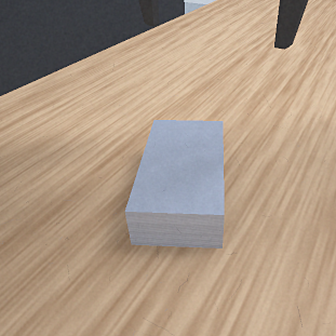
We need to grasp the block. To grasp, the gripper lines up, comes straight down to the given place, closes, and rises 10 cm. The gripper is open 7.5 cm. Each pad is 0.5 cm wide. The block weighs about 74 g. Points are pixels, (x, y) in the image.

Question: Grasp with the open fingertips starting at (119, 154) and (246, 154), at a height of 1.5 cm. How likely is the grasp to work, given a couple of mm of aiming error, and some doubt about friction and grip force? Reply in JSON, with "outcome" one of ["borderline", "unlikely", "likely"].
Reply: {"outcome": "likely"}
